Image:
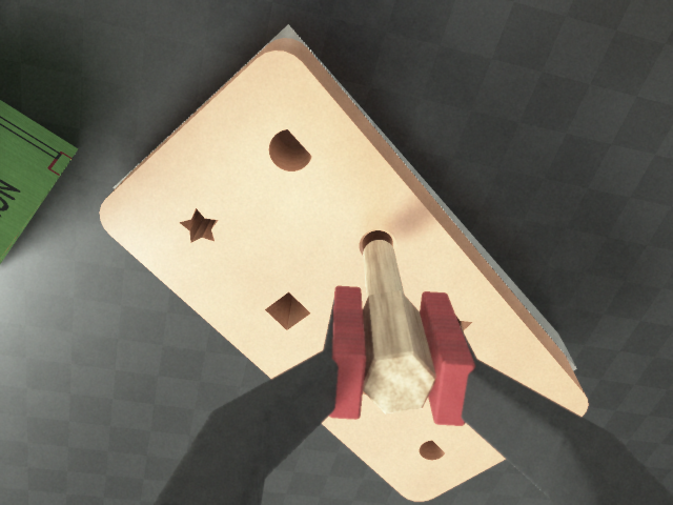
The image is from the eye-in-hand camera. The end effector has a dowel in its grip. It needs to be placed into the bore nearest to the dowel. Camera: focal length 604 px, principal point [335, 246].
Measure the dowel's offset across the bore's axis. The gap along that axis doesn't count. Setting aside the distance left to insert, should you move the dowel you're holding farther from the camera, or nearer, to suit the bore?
Farther

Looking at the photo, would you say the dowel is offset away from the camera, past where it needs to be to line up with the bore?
No

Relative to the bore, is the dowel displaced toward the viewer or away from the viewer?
Toward the viewer

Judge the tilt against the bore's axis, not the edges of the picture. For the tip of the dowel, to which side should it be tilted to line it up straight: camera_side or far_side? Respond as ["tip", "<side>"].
["tip", "camera_side"]

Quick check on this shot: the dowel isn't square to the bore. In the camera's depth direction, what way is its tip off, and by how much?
Away from the camera, 7°
